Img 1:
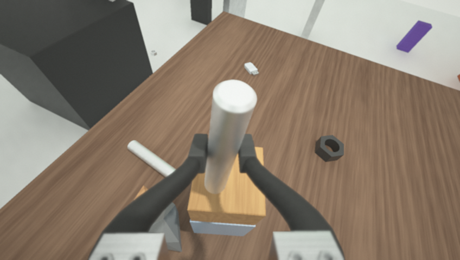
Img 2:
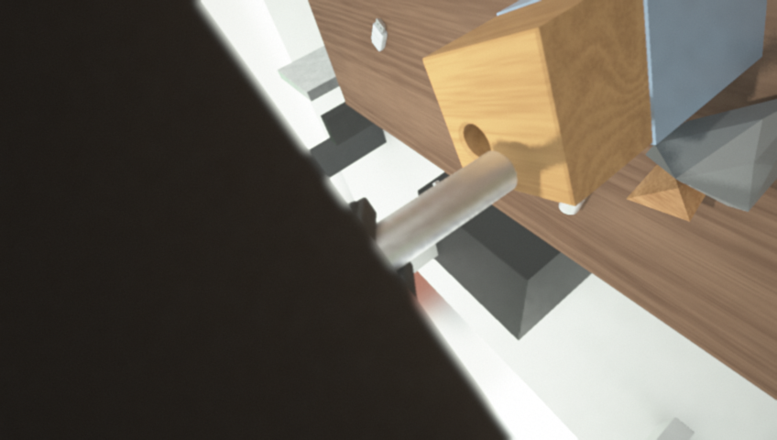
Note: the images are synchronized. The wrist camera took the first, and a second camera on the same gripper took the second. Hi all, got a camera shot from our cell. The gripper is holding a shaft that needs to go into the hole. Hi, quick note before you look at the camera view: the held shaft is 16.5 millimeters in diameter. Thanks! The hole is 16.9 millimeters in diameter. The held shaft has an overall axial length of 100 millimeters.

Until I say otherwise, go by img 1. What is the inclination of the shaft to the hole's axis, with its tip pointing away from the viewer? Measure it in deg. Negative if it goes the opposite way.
-0.3
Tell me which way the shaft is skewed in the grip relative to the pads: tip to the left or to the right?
left
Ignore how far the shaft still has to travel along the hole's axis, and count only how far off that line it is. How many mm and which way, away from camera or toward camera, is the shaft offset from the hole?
25.6 mm toward the camera.
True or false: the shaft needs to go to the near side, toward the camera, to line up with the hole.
False
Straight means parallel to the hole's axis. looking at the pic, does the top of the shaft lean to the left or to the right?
right
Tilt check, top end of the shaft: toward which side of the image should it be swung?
Left
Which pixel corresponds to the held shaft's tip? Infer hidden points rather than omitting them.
(215, 183)
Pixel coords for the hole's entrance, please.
(221, 159)
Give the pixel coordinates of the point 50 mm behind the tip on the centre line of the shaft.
(221, 154)
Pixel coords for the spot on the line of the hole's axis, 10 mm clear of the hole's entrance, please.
(221, 154)
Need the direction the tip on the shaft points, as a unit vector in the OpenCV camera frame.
[-0.15, 0.57, 0.81]
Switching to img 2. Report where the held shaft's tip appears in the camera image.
(502, 168)
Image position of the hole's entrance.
(474, 142)
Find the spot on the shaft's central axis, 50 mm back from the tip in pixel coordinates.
(391, 242)
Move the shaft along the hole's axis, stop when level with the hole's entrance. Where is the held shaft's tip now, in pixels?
(520, 155)
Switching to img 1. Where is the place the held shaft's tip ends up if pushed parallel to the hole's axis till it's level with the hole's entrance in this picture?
(214, 187)
